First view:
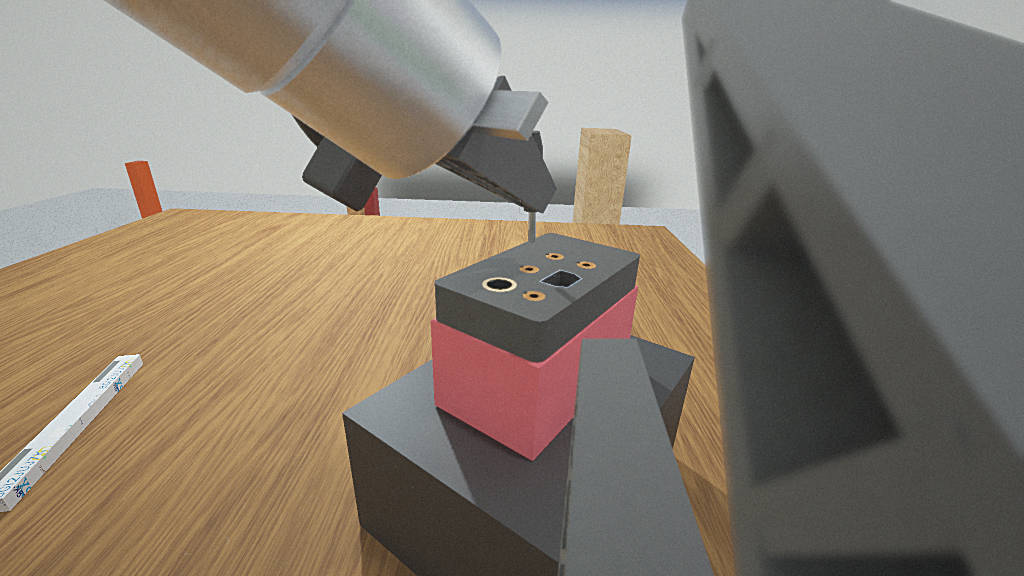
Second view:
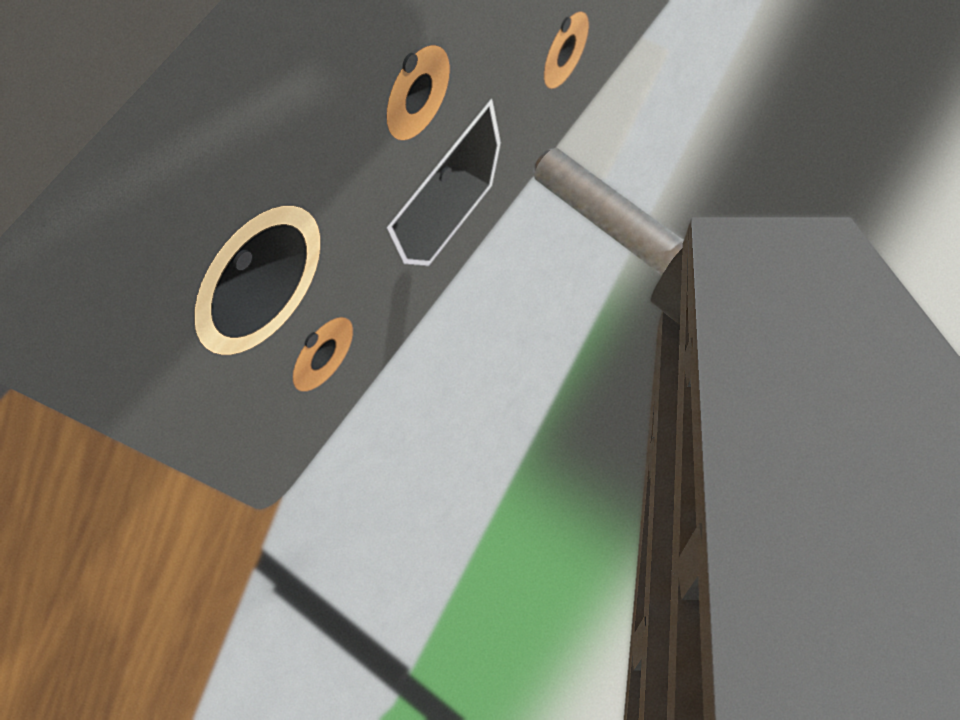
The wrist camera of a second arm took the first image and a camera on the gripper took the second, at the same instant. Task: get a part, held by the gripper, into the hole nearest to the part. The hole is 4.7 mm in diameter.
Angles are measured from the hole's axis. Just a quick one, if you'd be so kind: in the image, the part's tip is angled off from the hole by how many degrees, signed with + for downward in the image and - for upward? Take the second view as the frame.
-7°
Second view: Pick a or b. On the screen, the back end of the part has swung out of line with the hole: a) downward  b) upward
a
